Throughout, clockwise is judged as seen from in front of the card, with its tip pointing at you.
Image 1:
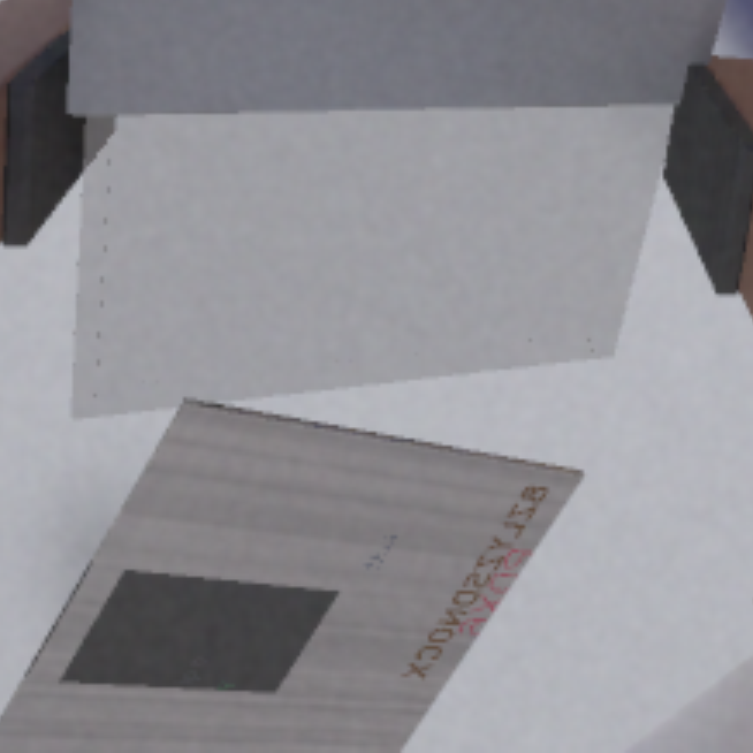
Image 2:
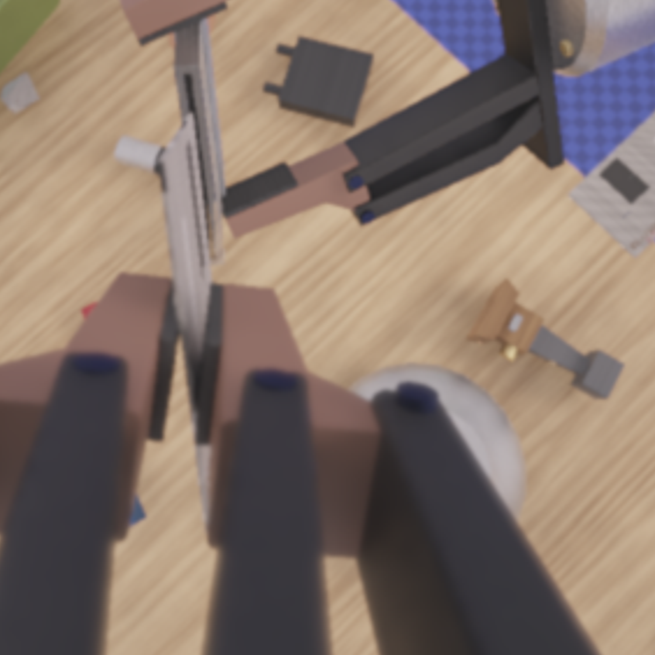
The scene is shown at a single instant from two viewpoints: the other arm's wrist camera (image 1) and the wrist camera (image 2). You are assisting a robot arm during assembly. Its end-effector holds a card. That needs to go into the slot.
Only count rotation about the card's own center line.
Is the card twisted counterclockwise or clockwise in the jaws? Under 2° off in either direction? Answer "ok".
Clockwise
